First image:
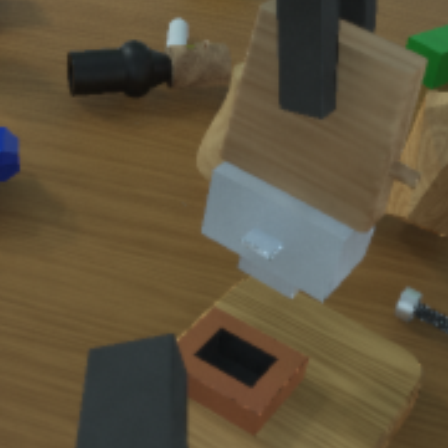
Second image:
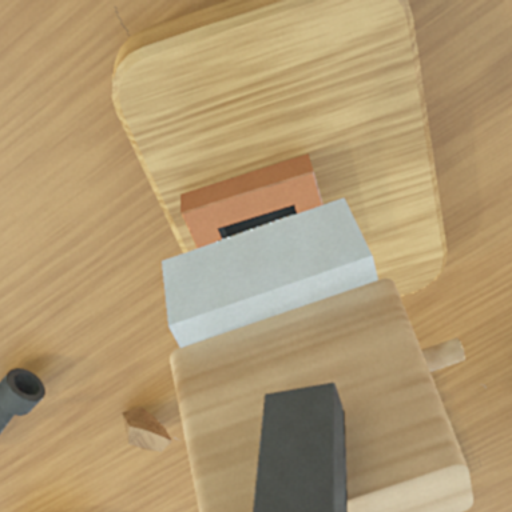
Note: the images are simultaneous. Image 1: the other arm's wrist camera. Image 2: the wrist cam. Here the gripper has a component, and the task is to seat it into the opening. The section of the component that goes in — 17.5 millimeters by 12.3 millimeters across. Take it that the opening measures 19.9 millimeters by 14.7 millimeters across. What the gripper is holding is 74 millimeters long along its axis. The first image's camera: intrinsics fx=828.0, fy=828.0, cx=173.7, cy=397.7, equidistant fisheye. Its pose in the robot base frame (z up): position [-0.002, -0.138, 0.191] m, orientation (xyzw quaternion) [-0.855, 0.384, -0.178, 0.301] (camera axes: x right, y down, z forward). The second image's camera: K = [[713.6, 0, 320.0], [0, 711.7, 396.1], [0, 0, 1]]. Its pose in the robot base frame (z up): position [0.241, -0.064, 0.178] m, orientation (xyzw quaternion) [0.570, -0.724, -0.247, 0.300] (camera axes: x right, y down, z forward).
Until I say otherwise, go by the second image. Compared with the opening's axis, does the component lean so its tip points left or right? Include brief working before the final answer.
Tip at (262, 250)
30 mm back along its center line: (288, 336)
If it were straight, that would be at (278, 339)
The difference has a component of 10.1 px right
At about 5.37 px/mm, that's 10.1 / 5.37 = 1.9 mm
Its rear end leans asin(1.9 / 30) = 4° that way, so its tip points left
Answer: left
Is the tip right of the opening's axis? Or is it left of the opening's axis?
left
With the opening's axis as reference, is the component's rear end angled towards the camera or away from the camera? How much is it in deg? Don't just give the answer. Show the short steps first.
If it were straight, the component would be seen about 33° from end-on
It's seen about 33° from end-on
Its rear end leans 33 - 33 = 0°
Answer: 0°
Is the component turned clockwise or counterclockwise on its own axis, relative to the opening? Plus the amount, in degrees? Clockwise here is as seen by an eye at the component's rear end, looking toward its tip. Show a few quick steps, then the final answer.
Across its tip, its midline runs from (226, 263) to (299, 238)
Matched to the opening, that would run from (226, 263) to (299, 238)
So it's rolled about 0°
Answer: 0°
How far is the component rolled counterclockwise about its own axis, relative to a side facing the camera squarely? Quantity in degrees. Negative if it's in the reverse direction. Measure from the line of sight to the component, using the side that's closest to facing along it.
4
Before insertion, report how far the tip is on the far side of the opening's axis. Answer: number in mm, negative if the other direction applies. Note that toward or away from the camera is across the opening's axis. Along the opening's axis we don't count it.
-12.9
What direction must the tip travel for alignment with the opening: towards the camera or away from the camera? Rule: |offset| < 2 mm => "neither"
away
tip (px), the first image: (275, 273)
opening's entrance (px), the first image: (235, 356)
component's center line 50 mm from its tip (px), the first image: (318, 120)
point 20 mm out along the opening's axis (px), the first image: (245, 305)
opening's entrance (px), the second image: (264, 240)
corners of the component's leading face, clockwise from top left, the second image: (217, 241), (291, 215), (306, 259), (235, 283)
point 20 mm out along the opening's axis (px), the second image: (273, 287)
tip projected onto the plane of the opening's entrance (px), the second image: (253, 195)
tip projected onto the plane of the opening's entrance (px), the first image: (262, 334)
